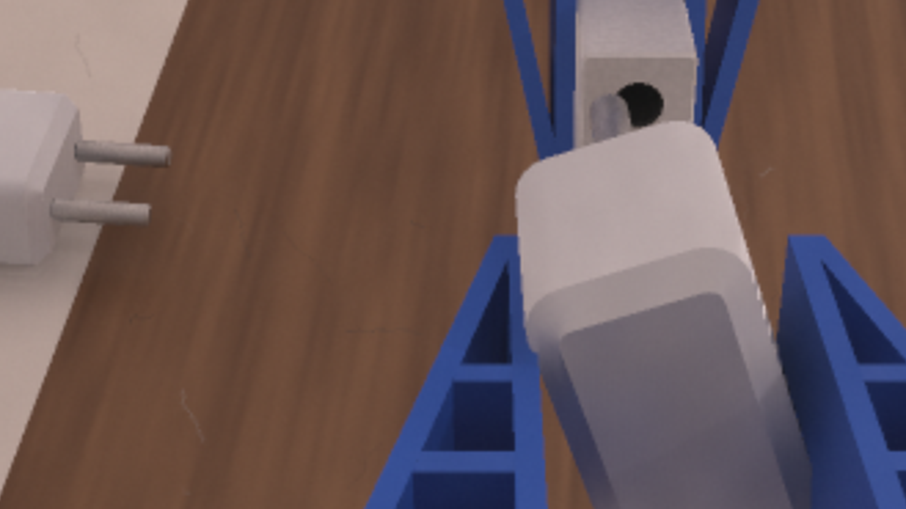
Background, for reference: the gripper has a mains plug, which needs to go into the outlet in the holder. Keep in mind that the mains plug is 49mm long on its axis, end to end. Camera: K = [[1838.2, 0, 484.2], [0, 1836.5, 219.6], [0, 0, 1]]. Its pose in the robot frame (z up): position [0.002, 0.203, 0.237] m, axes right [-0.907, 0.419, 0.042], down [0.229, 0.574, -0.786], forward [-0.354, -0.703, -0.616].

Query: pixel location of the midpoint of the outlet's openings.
(633, 177)

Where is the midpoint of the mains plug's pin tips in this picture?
(632, 180)

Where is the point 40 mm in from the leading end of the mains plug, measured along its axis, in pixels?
(670, 381)

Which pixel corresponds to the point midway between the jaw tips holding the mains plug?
(656, 288)

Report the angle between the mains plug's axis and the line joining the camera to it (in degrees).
29 degrees

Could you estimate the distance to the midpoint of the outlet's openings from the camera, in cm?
21.4 cm

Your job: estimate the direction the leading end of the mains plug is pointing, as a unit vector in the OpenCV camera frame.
[-0.02, -0.49, 0.87]

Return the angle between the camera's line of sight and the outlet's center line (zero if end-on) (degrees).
31 degrees

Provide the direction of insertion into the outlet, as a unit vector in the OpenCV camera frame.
[0.00, -0.53, 0.85]

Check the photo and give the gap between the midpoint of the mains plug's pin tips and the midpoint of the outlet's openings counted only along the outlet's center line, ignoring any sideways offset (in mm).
4.2 mm

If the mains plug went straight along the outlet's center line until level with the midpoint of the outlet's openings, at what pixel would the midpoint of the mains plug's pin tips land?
(629, 162)

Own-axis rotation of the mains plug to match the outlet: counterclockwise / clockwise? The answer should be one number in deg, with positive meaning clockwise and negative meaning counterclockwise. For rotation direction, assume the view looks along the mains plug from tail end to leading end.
19

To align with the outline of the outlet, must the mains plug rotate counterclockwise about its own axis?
no

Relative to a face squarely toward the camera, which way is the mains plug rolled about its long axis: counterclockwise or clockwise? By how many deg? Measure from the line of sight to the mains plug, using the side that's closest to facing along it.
counterclockwise, 7 degrees

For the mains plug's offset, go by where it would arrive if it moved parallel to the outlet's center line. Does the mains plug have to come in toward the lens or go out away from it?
out

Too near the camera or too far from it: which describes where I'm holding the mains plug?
Too near the camera.

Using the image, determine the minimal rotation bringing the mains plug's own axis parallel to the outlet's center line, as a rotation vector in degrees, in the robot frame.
[-2, 1, -1]

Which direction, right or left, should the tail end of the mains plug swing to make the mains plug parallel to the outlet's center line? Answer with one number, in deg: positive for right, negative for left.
-1

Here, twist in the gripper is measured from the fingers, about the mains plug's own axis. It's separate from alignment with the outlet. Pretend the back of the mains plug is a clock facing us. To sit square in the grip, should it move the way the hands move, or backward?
It should move the way the hands move, 19°.

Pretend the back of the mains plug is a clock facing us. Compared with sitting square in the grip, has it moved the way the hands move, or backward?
It has moved backward, 19°.

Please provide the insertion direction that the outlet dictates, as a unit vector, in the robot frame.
[-0.42, -0.90, -0.10]

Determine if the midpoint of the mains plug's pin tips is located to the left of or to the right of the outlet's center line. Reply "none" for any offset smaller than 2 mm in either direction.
none

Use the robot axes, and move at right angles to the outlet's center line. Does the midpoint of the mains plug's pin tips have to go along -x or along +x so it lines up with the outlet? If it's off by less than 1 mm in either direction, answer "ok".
ok

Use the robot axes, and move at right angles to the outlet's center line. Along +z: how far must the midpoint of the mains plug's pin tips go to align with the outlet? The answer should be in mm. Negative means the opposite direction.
-2.0

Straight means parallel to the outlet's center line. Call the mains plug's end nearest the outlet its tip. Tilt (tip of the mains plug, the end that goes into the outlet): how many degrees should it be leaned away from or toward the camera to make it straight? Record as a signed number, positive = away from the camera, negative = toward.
-2°

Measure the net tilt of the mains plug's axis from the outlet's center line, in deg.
3 degrees
